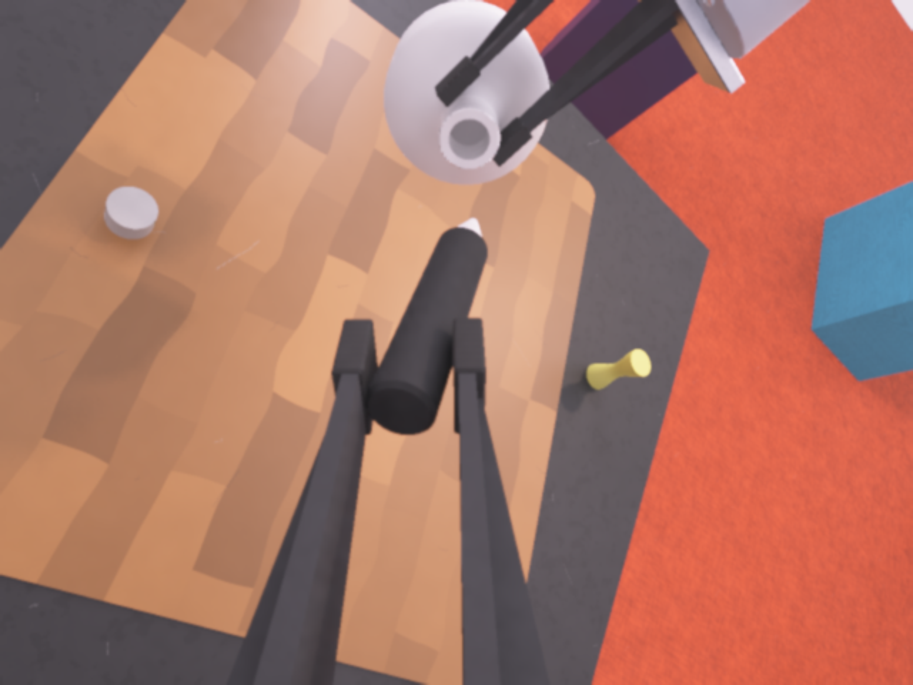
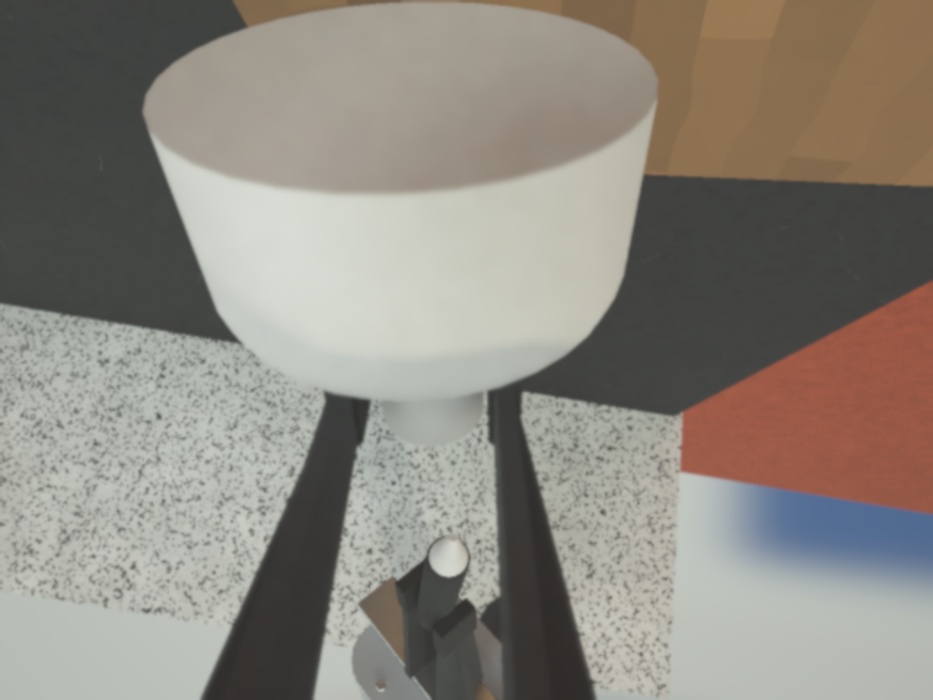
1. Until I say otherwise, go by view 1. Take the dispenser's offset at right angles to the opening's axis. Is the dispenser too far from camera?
Yes
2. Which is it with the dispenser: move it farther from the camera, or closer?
Move it closer to the camera, 3 mm.
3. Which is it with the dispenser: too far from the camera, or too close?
Too far from the camera, 3 mm.
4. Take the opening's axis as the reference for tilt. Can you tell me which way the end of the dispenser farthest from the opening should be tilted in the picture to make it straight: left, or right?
Right
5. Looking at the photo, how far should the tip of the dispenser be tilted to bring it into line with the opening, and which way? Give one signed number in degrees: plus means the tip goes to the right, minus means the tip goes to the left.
-12°
